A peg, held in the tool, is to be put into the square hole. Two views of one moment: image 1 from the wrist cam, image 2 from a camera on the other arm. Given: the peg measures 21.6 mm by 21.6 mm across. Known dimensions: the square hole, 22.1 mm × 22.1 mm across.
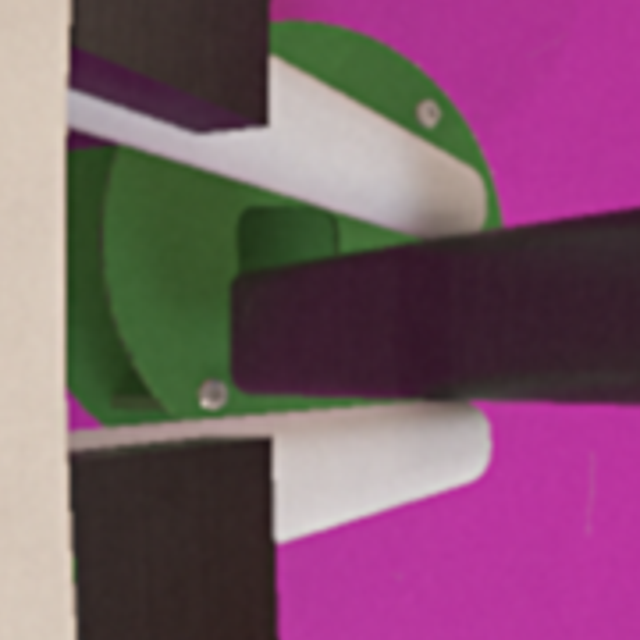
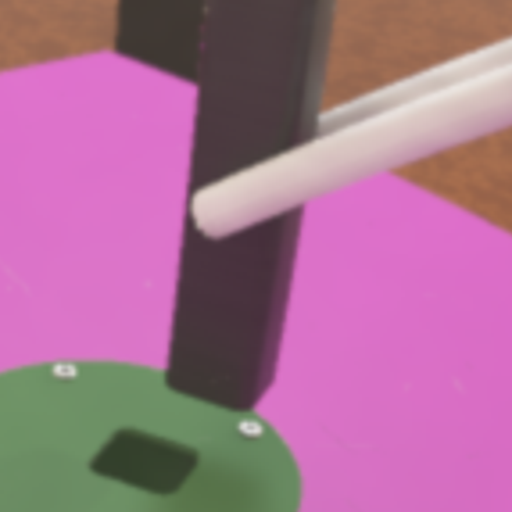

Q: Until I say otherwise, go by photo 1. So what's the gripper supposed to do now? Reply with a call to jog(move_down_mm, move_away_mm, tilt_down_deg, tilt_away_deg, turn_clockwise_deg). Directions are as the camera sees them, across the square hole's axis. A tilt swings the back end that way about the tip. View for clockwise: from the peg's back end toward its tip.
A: jog(-12.5, 12.6, 0, 0, -1)
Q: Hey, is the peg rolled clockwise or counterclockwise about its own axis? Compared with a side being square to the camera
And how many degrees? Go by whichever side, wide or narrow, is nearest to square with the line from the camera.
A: Clockwise, 4°
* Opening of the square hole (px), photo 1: [289, 262]
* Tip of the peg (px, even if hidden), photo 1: [284, 332]
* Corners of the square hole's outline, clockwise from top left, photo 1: [236, 203], [338, 207], [341, 320], [238, 321]
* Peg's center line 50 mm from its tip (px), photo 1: [448, 321]
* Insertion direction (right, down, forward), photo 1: [-0.58, 0.00, 0.81]
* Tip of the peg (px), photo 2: [220, 381]
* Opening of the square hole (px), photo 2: [145, 460]
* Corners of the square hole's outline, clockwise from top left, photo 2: [120, 423], [206, 451], [171, 499], [81, 469]
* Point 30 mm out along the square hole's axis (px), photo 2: [157, 349]
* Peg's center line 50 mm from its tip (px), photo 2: [248, 183]
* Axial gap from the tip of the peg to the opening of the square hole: 18.1 mm
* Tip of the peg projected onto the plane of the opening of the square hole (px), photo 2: [210, 445]
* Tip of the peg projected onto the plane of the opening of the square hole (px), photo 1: [239, 336]
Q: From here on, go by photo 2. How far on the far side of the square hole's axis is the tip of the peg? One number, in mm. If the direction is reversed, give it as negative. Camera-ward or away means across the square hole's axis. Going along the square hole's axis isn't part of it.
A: 10.0
